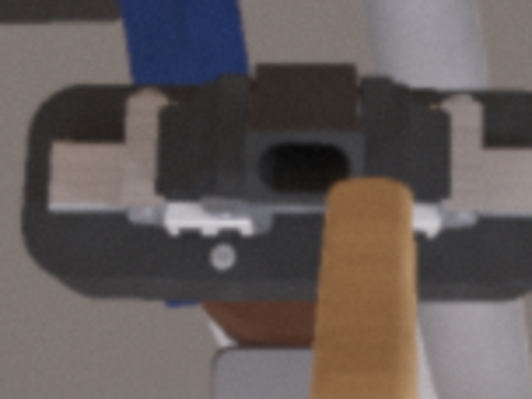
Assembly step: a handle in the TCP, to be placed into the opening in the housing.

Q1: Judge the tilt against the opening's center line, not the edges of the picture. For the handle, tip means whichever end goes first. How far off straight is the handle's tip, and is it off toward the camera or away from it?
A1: 3°, toward the camera

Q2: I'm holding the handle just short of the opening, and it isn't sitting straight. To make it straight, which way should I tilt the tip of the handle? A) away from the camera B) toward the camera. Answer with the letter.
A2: A

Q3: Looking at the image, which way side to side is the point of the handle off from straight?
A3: Right

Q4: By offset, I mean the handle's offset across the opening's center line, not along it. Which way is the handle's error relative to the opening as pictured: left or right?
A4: Right

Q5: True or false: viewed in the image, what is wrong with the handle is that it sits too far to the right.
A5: True

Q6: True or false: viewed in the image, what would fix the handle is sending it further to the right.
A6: False
